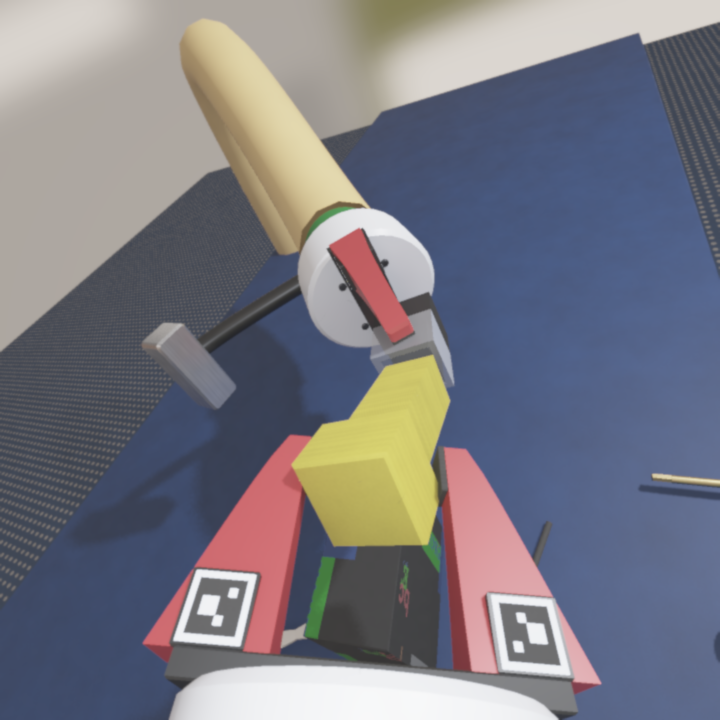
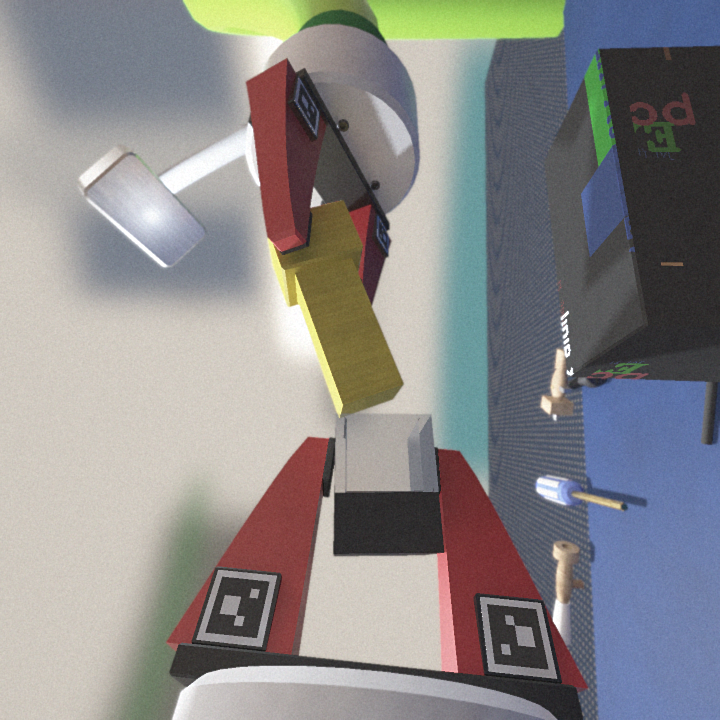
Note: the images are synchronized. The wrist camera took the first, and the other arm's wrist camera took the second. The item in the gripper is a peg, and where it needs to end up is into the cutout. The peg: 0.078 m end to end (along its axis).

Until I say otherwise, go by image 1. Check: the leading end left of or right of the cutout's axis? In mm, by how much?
1.8 mm right
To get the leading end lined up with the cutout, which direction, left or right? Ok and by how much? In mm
1.8 mm left
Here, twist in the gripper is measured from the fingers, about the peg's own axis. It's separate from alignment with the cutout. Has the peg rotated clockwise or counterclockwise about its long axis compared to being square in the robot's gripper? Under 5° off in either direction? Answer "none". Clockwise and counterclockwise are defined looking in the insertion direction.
counterclockwise
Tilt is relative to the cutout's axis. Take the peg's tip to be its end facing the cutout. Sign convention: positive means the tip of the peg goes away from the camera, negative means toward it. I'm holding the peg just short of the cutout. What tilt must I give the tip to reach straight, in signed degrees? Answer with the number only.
-16.9
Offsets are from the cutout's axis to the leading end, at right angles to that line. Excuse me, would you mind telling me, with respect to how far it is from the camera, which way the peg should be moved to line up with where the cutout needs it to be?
Farther from the camera
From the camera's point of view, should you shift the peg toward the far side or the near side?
The far side
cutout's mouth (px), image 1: [413, 372]
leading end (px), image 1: [417, 383]
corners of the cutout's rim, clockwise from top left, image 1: [380, 362], [428, 348], [444, 382], [399, 395]
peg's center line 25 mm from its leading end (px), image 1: [403, 411]
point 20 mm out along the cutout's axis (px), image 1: [414, 403]
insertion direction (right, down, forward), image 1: [0.08, -0.66, 0.75]
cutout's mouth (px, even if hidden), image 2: [379, 428]
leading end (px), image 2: [370, 402]
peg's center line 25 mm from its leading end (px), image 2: [347, 343]
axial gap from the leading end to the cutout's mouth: 11.0 mm
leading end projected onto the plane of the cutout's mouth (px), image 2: [370, 430]
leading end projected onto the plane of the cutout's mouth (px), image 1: [416, 367]
